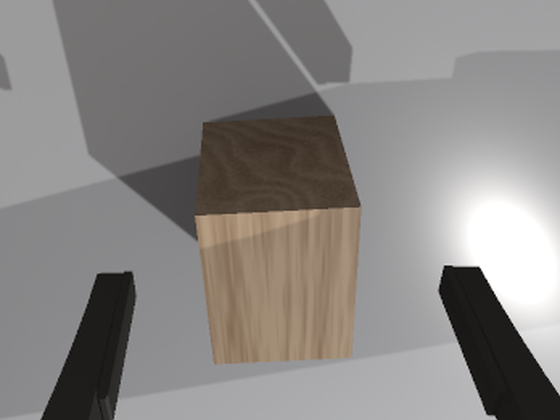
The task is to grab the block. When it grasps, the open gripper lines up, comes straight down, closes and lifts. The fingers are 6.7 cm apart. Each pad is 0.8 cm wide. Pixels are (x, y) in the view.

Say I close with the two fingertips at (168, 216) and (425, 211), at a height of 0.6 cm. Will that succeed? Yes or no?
Yes
